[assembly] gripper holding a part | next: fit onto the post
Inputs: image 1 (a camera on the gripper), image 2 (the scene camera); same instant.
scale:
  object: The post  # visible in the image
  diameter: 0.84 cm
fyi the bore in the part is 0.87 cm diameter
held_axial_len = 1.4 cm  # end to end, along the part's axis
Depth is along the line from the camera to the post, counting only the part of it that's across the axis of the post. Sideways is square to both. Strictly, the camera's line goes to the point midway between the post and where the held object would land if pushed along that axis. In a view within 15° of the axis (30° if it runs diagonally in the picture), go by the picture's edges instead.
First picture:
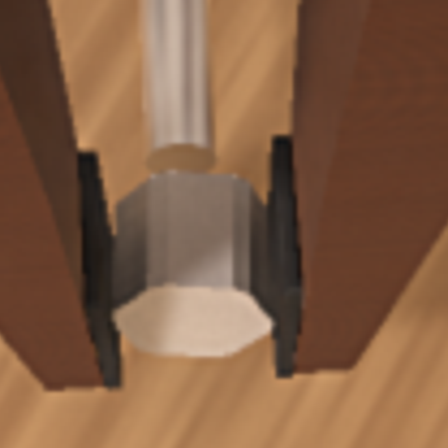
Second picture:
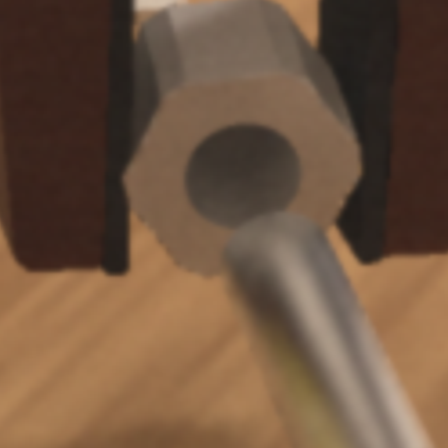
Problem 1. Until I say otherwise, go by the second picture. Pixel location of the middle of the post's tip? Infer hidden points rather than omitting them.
[276, 265]

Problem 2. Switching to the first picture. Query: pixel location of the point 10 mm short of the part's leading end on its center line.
[192, 291]

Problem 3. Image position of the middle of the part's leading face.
[193, 210]

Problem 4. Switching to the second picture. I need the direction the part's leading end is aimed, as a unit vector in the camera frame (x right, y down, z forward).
[0.10, 0.56, -0.82]

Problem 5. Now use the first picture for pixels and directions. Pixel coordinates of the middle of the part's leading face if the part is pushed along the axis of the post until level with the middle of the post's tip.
[190, 145]

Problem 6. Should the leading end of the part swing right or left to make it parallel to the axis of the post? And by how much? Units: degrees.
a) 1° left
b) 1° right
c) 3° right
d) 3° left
d

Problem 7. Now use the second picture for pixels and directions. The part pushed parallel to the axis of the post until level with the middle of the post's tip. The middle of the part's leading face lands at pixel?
[262, 218]

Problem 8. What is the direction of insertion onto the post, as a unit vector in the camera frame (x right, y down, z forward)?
[0.15, 0.50, -0.86]

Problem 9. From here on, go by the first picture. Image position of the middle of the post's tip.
[181, 161]

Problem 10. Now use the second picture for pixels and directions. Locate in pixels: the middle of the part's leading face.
[243, 176]

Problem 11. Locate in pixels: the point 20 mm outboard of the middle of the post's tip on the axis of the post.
[229, 163]

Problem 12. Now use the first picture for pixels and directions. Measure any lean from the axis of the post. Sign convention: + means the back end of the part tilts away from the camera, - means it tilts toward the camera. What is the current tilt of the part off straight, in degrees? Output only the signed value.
-4

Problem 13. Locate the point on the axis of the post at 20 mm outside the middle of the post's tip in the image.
[187, 323]

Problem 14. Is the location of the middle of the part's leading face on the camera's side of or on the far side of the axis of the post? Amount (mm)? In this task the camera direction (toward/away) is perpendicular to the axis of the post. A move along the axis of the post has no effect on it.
3.7 mm to the camera's side
